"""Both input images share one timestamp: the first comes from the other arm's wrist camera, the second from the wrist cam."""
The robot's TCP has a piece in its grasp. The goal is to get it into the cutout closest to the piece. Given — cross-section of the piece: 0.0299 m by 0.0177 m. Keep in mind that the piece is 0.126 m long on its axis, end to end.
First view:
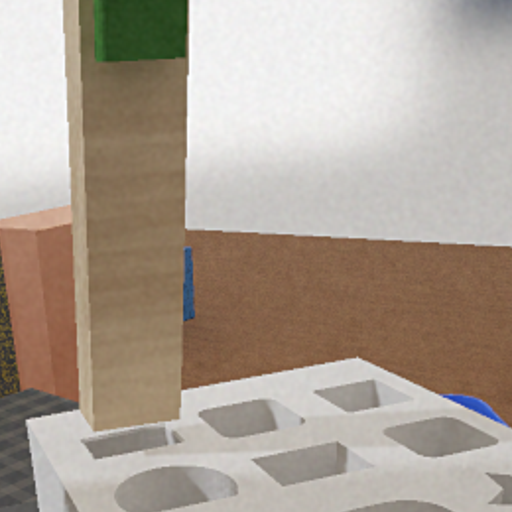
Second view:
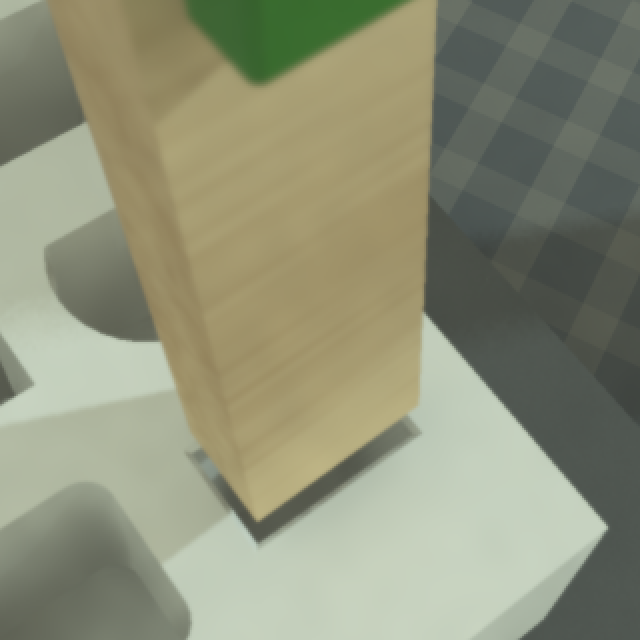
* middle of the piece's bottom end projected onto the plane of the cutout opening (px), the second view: (304, 441)
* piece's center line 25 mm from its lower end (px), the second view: (294, 342)
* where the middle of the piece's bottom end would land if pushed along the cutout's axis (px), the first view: (131, 440)
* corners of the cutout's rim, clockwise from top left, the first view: (82, 439), (164, 423), (182, 441), (96, 458)
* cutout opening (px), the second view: (304, 441)
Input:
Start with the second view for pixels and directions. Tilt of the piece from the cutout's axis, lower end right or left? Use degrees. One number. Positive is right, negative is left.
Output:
5
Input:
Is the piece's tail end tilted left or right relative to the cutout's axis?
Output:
left
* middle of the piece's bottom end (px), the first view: (129, 415)
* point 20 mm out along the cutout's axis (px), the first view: (127, 384)
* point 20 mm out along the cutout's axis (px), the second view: (306, 389)
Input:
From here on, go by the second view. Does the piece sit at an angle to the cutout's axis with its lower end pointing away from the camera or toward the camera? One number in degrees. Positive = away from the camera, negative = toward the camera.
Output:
-1
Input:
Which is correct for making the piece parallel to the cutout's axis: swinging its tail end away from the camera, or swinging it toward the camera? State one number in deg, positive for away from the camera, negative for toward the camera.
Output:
-1
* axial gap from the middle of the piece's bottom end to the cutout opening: 9.1 mm
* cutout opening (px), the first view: (131, 440)
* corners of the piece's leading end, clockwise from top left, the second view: (190, 432), (349, 324), (419, 405), (257, 522)
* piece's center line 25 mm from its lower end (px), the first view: (128, 344)
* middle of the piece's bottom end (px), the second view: (305, 418)
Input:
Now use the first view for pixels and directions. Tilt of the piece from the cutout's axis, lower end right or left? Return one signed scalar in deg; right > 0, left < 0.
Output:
-4
